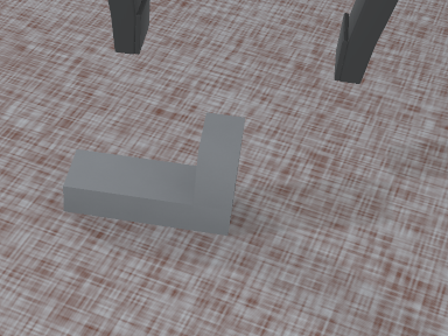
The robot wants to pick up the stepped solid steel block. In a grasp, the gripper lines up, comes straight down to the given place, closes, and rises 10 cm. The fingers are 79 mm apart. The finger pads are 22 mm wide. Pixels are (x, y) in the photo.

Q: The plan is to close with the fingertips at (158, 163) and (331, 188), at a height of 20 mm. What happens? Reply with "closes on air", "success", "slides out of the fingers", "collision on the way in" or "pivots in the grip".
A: success
